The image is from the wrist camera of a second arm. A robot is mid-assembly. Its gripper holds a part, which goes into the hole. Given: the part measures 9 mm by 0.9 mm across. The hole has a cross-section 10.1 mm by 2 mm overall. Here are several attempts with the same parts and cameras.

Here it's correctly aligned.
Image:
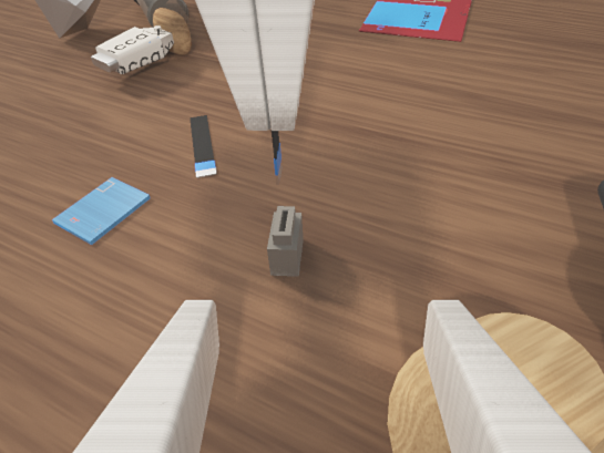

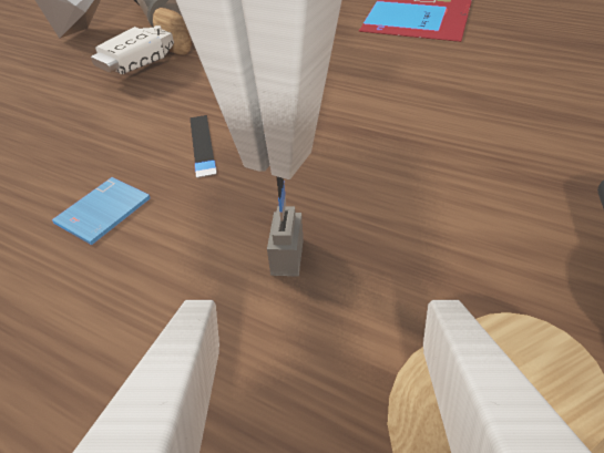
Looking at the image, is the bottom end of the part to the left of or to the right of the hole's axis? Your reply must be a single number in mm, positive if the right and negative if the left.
0.1
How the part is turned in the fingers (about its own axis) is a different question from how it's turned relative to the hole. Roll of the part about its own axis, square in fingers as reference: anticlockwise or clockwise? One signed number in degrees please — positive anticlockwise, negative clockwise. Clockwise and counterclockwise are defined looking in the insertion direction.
21.2
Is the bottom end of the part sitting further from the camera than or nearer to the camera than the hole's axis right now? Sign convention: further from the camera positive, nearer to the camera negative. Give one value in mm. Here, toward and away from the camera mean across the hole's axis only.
0.2
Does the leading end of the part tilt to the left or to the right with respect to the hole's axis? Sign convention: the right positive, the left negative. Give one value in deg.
0.1
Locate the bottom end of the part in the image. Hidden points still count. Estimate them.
[283, 211]

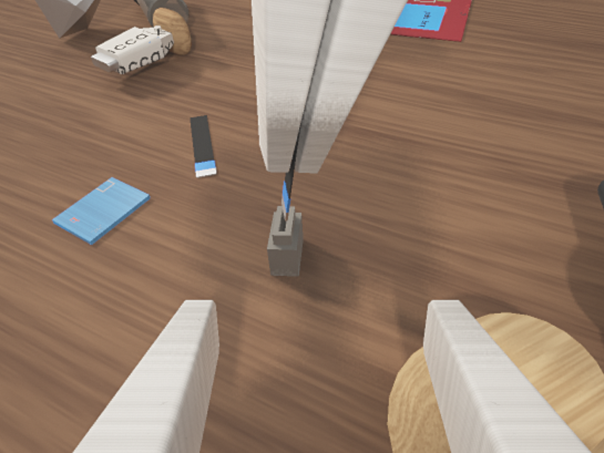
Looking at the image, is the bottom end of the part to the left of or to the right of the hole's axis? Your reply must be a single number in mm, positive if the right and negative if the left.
0.5
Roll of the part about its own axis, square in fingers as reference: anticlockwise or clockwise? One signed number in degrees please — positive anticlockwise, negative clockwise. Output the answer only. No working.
-2.2
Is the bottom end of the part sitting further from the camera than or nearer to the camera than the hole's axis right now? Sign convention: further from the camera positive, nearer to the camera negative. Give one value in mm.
-2.0
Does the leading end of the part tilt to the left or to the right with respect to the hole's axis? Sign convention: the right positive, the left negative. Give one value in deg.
-9.4
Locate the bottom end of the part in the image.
[284, 211]

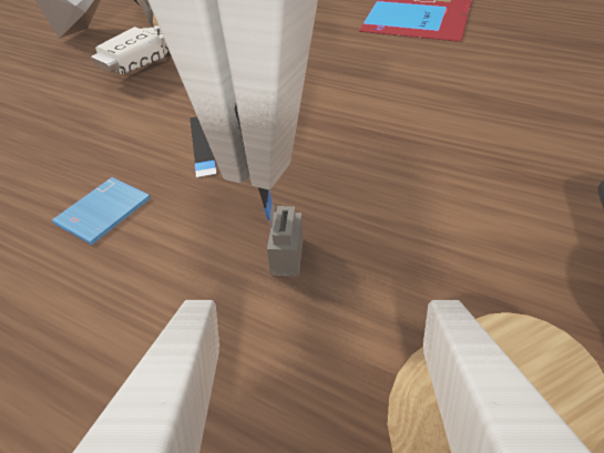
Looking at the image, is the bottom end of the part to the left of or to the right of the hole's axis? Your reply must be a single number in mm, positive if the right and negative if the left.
-4.0
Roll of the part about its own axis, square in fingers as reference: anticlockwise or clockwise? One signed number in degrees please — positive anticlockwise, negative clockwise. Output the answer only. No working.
20.0
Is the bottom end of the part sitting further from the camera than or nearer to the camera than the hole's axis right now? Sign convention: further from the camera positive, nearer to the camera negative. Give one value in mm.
0.7
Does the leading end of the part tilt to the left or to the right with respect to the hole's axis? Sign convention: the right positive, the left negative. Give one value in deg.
6.2
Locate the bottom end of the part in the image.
[272, 217]

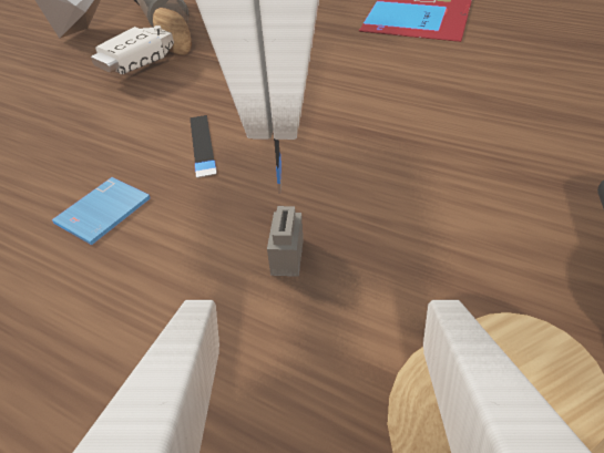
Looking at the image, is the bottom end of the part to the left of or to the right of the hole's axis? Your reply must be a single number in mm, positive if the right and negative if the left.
0.0
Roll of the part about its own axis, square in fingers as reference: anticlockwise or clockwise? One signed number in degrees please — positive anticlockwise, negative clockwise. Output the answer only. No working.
4.0
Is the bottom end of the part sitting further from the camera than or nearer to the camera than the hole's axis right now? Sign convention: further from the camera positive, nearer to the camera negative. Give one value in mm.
0.3
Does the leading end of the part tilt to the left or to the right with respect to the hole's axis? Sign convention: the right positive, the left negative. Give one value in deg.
-0.5
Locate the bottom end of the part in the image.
[280, 184]

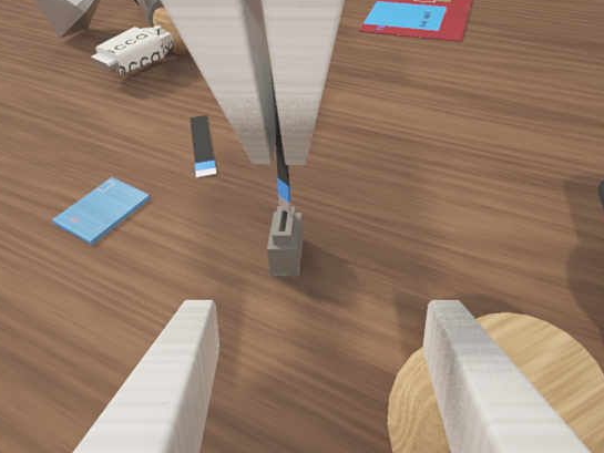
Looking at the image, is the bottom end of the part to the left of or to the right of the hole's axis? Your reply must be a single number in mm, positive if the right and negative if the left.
0.8
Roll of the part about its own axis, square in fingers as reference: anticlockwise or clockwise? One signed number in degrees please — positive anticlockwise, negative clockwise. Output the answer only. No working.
30.6
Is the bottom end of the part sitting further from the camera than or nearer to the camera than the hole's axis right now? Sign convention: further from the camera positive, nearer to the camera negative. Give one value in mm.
1.6
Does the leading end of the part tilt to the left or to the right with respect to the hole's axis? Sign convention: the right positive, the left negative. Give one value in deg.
-2.0
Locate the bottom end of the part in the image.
[285, 208]

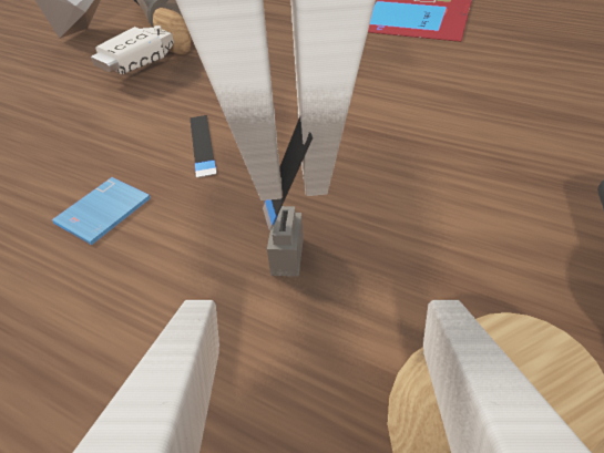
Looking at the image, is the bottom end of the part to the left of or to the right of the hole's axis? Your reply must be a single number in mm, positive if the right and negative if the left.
-5.8
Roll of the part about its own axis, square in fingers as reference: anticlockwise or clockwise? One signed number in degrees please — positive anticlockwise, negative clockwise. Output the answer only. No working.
11.5
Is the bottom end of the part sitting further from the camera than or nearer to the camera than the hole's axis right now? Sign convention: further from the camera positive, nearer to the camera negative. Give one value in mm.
-0.2
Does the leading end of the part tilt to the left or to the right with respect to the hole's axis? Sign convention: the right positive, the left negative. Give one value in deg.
-16.0
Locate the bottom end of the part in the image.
[267, 219]

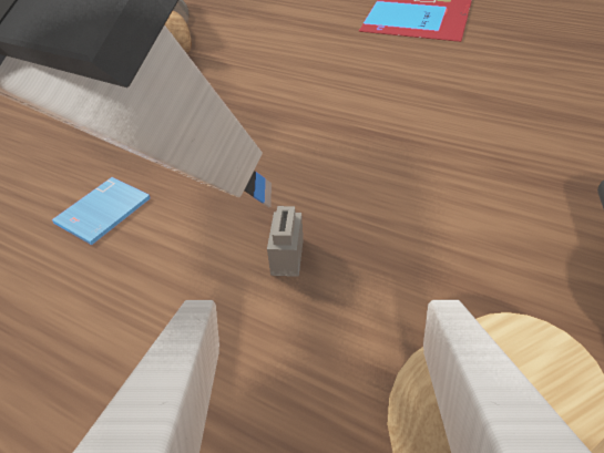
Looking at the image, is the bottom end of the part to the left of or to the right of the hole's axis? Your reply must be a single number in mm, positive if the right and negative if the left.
-3.8
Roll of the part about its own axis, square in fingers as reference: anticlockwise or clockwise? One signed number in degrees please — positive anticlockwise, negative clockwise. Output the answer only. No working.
28.3
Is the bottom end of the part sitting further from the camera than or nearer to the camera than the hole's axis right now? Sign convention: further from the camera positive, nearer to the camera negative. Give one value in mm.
3.6
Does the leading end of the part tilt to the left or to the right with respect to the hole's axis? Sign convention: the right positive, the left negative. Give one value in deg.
27.6
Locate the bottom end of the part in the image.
[270, 195]
